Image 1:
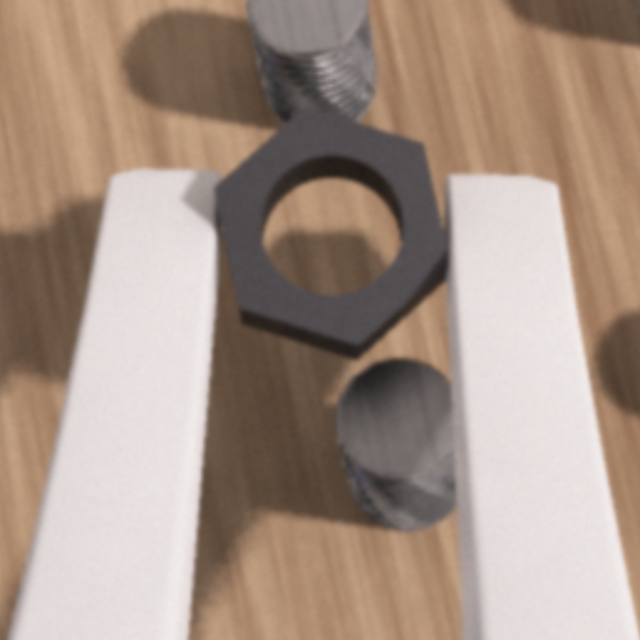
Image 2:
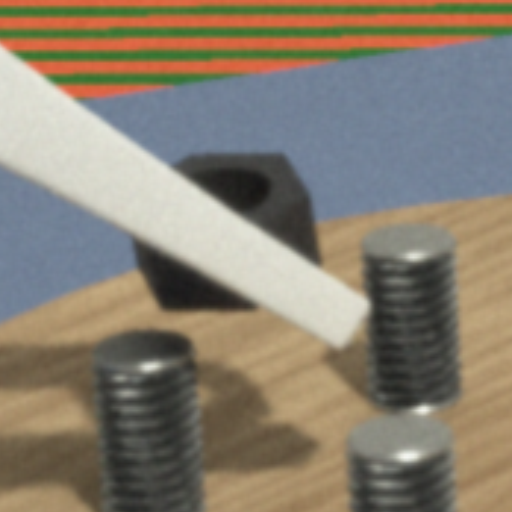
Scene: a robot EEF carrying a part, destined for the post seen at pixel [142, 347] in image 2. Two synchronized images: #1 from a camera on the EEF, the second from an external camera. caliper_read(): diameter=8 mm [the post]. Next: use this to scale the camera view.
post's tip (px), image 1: (399, 415)
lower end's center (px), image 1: (331, 245)
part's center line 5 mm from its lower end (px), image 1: (332, 230)
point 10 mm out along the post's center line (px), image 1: (391, 367)
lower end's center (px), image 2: (230, 270)
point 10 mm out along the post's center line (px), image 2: (133, 223)
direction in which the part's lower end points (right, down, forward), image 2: [0.06, 0.86, 0.51]
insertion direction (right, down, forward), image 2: [-0.01, 0.93, 0.36]
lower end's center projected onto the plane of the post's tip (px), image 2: (232, 298)
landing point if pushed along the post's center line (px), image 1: (334, 258)

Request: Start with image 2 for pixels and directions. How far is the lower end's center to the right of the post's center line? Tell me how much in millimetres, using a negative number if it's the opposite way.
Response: 6.9

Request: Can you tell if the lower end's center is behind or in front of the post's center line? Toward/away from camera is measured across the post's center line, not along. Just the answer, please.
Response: behind

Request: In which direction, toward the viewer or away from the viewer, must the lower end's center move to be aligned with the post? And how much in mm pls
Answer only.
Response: toward, 8.6 mm

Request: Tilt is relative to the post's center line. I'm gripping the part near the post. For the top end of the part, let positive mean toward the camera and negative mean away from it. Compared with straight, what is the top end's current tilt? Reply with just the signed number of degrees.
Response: 8

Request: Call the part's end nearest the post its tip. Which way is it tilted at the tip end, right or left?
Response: right

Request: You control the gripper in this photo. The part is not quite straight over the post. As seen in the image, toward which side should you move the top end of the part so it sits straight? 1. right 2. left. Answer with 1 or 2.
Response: 1

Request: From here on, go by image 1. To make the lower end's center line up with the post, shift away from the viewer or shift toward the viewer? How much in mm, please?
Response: toward, 10.8 mm

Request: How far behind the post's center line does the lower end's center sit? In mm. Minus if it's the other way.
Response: 10.8

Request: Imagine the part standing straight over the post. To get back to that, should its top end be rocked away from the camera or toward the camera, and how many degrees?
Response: Away from the camera, 10 degrees.

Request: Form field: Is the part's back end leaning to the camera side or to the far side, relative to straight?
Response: The back end leans 10° to the camera side.
